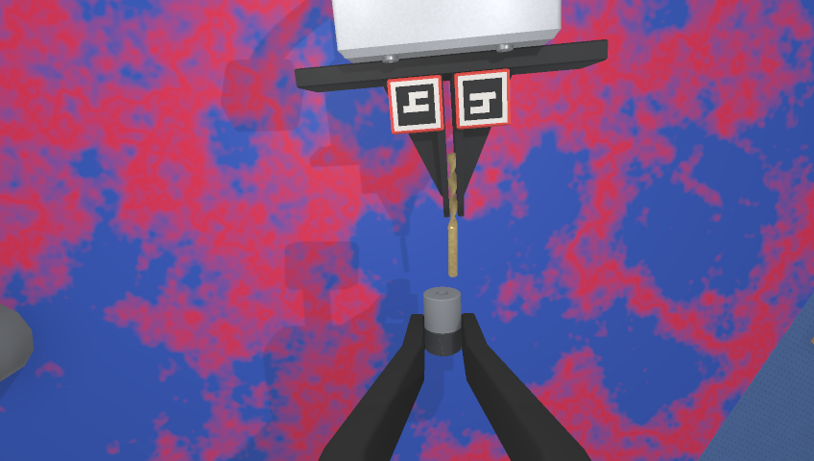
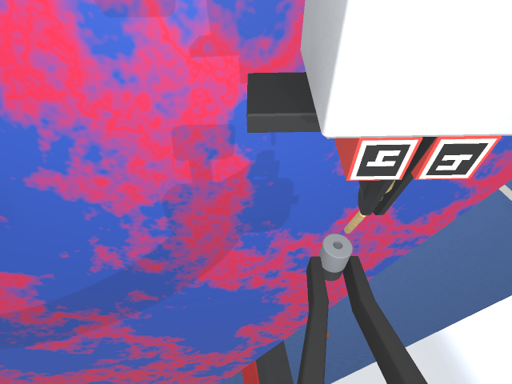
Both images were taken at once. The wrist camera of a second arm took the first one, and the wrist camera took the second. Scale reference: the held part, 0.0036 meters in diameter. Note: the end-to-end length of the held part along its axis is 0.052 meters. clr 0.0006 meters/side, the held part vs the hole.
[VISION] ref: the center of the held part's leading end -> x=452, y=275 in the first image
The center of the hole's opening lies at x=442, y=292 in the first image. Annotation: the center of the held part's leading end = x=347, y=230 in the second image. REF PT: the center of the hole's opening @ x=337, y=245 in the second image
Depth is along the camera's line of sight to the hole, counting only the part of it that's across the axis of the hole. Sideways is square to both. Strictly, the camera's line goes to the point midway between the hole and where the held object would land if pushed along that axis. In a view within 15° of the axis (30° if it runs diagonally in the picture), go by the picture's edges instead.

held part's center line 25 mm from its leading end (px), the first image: x=452, y=221
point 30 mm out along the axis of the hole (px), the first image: x=440, y=219
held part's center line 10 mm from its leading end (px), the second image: x=353, y=223
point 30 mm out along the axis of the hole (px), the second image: x=353, y=205
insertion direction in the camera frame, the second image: [-0.03, 0.70, 0.71]
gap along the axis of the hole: 6 mm
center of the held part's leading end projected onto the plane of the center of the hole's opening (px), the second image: x=344, y=237
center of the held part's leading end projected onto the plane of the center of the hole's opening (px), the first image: x=453, y=288

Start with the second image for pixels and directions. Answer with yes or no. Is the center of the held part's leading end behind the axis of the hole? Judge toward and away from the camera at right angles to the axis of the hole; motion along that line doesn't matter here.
yes

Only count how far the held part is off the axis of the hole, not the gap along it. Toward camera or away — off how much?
7 mm away from the camera.

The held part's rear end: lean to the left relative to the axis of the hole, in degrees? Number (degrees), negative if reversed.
-8

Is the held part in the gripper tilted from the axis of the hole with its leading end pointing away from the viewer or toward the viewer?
away
